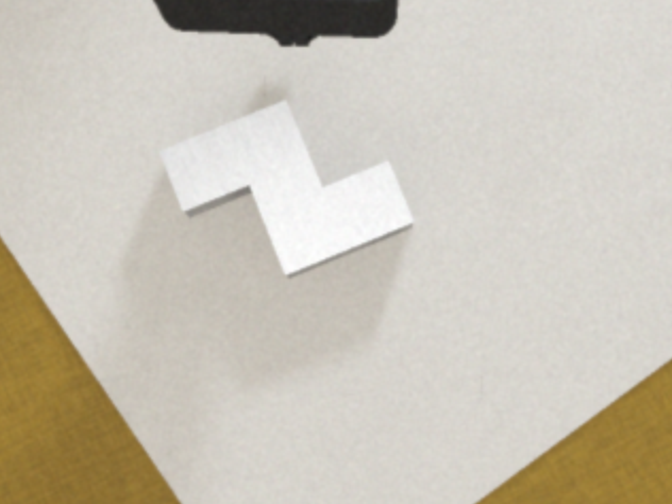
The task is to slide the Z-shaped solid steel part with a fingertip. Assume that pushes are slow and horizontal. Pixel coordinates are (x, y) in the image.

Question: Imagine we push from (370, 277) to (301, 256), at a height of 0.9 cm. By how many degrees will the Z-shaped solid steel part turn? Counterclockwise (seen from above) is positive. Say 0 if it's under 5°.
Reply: -17
